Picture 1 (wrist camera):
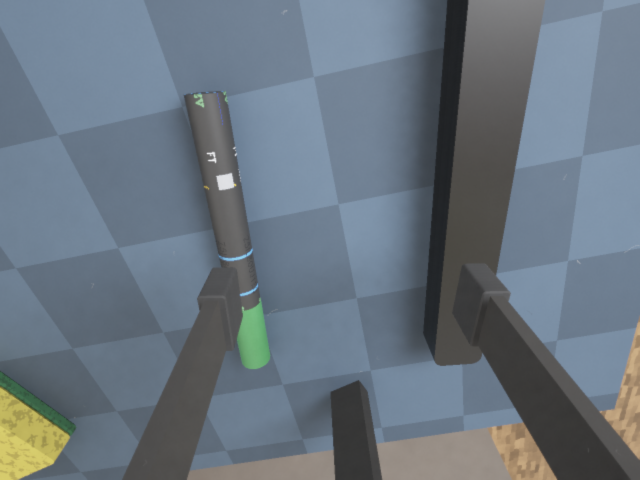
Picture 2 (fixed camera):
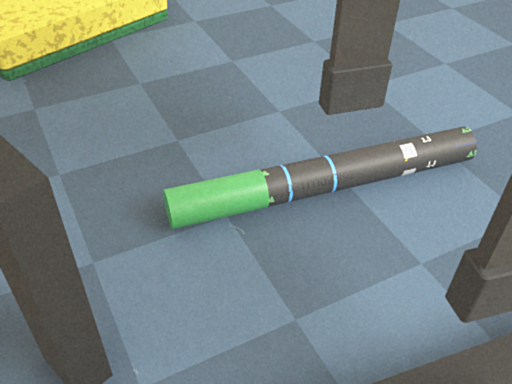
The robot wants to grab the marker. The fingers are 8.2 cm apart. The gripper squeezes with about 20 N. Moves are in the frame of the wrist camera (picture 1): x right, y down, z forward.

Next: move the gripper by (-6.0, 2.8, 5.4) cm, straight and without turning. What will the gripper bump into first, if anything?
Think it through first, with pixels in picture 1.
Path of the gripper's tip: (348, 291) to (227, 328)
Height above the table: 4.7 cm to 1.0 cm
Nothing is in the way.
Answer: Nothing

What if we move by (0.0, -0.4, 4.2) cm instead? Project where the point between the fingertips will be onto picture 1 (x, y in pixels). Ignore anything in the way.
(341, 270)

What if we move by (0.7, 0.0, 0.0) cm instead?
(368, 291)

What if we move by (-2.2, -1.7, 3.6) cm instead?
(297, 244)

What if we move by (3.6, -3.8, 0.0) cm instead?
(444, 191)

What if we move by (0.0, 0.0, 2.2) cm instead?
(344, 284)

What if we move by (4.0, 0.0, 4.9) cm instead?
(418, 277)
